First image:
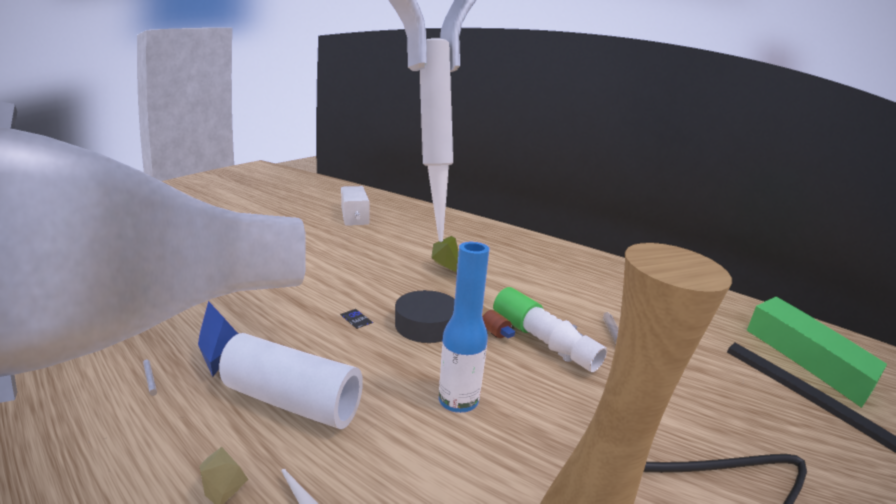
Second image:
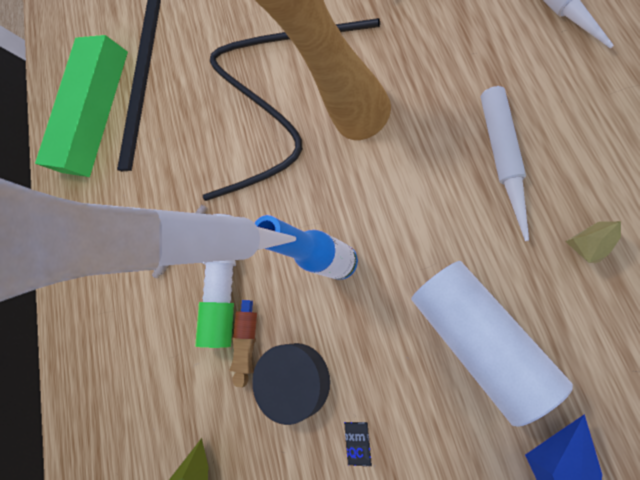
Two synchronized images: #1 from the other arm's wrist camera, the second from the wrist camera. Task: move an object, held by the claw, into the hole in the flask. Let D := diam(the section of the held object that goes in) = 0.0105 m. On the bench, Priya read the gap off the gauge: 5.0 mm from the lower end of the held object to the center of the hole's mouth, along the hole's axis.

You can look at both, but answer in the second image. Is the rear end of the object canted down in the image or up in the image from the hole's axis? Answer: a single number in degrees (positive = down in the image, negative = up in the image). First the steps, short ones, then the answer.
Tip at (293, 238)
50 mm back along its center line: (224, 238)
If it were straight, that would be at (227, 210)
The difference has a component of 26.7 px down in the image
At about 2.98 px/mm, that's 26.7 / 2.98 = 9.0 mm
Its rear end leans asin(9.0 / 50) = 10° that way, so its tip points up in the image
=> +10
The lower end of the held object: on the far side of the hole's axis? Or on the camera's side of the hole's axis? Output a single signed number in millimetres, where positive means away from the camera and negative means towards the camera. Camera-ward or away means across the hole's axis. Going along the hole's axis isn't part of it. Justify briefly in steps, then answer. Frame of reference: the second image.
The second image: tip at (293, 238), hole at (265, 231)
The first image: tip at (440, 240), hole at (474, 247)
Let g be the gap along the axis, d the offset away from the second image's camera, and s the offset downward in the second image
s ≈ -1.9 mm
In the second image it looks -13.1 mm out along the axis: 0.55 g + 0.83 d + 0.01 s = -13.1
In the first image it looks 1.7 mm out along the axis: 0.93 g + 0.12 d + 0.35 s = 1.7
Solving: g = 5.0 mm, d = -19.1 mm
=> -19.1
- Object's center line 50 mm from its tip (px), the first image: (437, 143)
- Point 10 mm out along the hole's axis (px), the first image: (476, 229)
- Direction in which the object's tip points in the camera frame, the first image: [0.03, 0.97, 0.23]
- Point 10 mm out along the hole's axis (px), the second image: (254, 226)
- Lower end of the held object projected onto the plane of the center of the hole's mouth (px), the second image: (298, 240)
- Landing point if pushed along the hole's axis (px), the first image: (440, 249)
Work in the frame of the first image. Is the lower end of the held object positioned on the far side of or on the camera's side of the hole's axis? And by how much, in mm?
Camera's side, 7.2 mm
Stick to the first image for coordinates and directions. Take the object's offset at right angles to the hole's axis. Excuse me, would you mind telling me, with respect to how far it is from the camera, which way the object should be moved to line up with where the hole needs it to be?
Farther from the camera
